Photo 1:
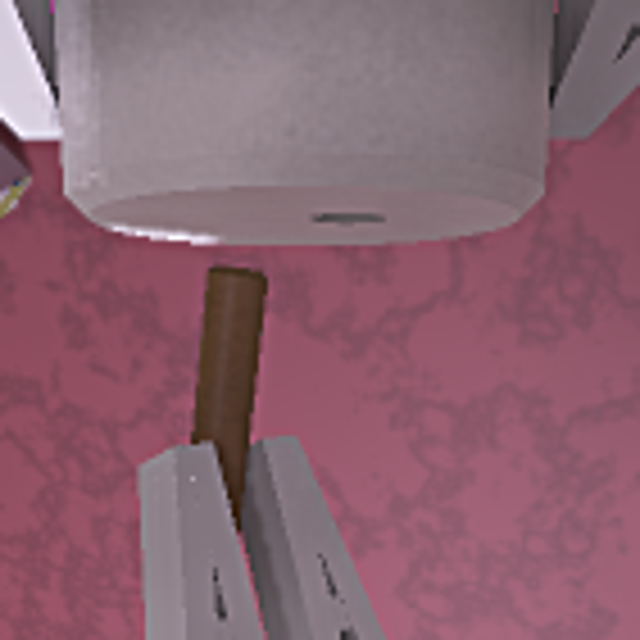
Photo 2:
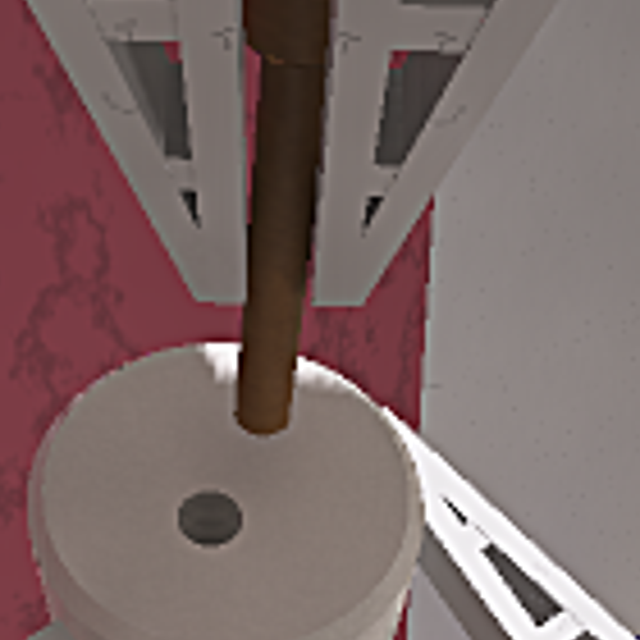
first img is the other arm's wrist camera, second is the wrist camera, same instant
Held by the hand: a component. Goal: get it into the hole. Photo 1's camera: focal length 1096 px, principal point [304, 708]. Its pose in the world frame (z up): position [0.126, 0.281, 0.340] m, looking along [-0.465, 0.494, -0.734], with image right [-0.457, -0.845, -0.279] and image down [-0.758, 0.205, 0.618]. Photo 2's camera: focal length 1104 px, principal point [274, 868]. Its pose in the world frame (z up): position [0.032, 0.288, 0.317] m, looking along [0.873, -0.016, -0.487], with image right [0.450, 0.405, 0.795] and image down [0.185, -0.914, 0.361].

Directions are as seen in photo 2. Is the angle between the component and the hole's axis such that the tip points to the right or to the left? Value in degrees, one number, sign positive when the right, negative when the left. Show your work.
Tip at [261, 421]
30 mm back along its center line: [297, 64]
If it were straight, that would be at [280, 108]
The difference has a component of 17.0 px to the right
At about 14.47 px/mm, that's 17.0 / 14.47 = 1.2 mm
Its rear end leans asin(1.2 / 30) = 2° that way, so its tip points to the left
Answer: -2

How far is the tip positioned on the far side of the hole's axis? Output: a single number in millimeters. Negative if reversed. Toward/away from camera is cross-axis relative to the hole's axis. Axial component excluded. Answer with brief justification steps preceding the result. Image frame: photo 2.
Photo 2: tip at [261, 421], hole at [210, 518]
Photo 1: tip at [238, 267], hole at [347, 218]
Let g be the gap along the axis, d the offset away from photo 2's camera, and s the offset to the right in photo 2
s ≈ 4.5 mm
In photo 2 it looks 8.7 mm out along the axis: 0.6 g + 0.8 d - 0.03 s = 8.7
In photo 1 it looks 3.8 mm out along the axis: 0.99 g + 0.09 d - 0.09 s = 3.8
Solving: g = 3.5 mm, d = 8.4 mm
Answer: 8.4

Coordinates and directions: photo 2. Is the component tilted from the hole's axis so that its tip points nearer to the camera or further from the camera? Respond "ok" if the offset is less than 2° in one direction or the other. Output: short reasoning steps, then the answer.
Tip at [261, 421]
30 mm back along its center line: [297, 64]
If it were straight, that would be at [280, 108]
The difference has a component of 50.4 px further from the camera
At about 10.25 px/mm, that's 50.4 / 10.25 = 4.9 mm
Its rear end leans asin(4.9 / 30) = 9° that way, so its tip points nearer to the camera
Answer: Nearer

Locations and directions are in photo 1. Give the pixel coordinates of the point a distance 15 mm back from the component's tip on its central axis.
[219, 446]

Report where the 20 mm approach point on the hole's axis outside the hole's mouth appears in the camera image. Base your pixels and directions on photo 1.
[344, 472]

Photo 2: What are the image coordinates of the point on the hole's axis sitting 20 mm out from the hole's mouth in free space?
[209, 354]

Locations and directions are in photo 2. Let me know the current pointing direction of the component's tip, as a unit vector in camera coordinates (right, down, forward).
[-0.09, 0.48, 0.87]

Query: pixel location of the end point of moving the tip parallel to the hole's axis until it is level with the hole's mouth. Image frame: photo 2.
[259, 446]

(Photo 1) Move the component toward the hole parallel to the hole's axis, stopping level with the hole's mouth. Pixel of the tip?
[238, 224]

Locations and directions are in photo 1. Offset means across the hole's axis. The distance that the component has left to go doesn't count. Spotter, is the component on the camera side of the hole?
No

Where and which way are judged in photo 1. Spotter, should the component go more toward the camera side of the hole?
Yes
